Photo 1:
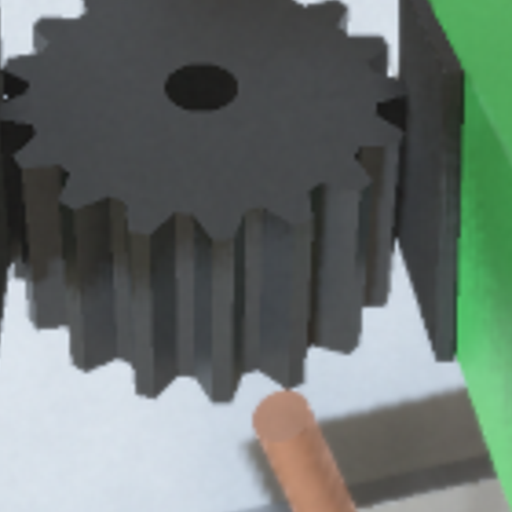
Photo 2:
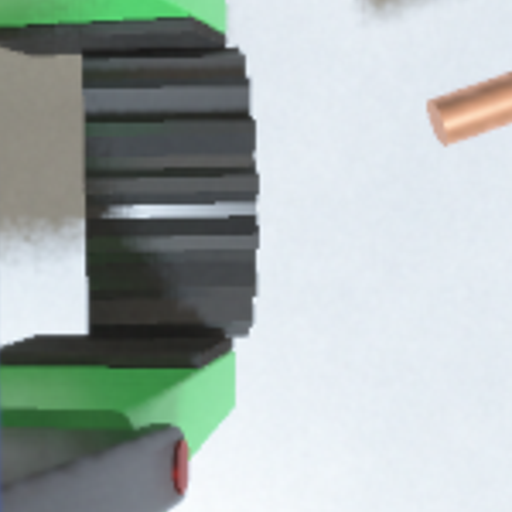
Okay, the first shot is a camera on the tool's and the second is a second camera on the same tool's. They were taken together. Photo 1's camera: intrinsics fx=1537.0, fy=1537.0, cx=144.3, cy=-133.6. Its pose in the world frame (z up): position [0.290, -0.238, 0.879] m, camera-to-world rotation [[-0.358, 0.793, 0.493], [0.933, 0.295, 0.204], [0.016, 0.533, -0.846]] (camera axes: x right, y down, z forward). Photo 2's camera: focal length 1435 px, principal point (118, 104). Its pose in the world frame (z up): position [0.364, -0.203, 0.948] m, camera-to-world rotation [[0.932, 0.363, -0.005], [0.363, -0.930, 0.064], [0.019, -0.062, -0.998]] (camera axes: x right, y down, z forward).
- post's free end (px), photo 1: (281, 415)
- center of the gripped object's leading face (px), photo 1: (202, 246)
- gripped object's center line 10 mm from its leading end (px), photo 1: (201, 161)
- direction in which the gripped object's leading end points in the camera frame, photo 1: [0.03, 0.84, 0.54]
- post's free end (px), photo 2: (436, 123)
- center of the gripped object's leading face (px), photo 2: (241, 191)
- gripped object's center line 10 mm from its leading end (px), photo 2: (154, 192)
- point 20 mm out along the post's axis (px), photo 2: (273, 179)
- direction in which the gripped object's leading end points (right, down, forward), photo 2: [1.00, -0.02, 0.03]
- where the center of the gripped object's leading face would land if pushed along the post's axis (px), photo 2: (436, 123)
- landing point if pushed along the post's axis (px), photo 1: (280, 415)
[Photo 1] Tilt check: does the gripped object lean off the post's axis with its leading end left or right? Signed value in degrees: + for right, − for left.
-17
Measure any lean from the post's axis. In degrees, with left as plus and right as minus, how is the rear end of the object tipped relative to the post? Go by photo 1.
-17°
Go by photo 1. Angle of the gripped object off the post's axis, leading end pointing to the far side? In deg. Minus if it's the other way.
5
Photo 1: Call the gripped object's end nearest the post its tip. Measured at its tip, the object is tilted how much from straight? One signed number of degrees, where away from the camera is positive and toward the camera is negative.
+5°
